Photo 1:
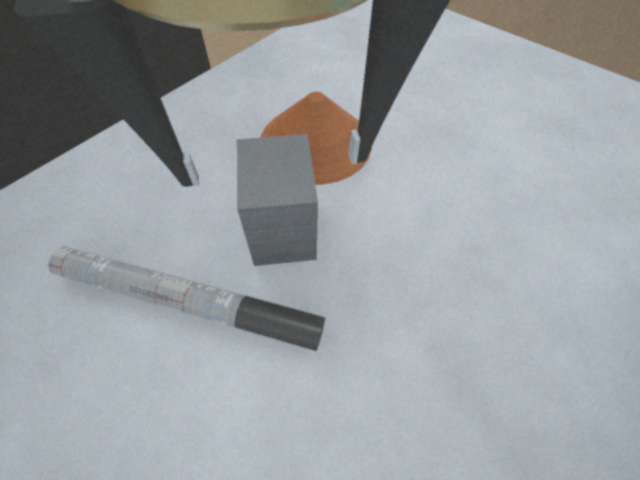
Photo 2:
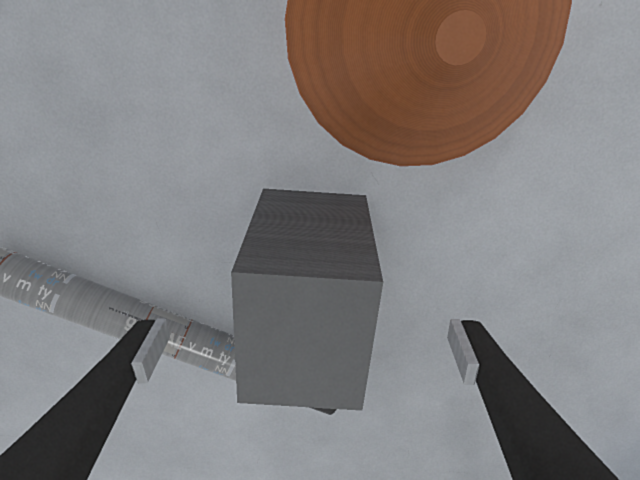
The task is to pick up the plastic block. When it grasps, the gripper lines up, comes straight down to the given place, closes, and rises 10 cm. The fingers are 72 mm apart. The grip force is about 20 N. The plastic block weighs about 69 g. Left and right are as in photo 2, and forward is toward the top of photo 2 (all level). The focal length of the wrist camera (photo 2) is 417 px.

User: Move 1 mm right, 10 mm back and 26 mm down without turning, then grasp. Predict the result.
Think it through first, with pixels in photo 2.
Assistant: Open fingertips: [203, 299] and [425, 299]
Their height above the table: 22 mm
Way in: clear.
The fingers overlap it by 30 mm from their tips.
Width at the pads: 34 mm
Once gripped, the pads press on it head-on.
Weight: about 69 g
Center of mass: [308, 288], 7 mm horizontally from the middle of where it's gripped
The pads can hold that.
Answer: It's held firmly, and lifts cleanly.
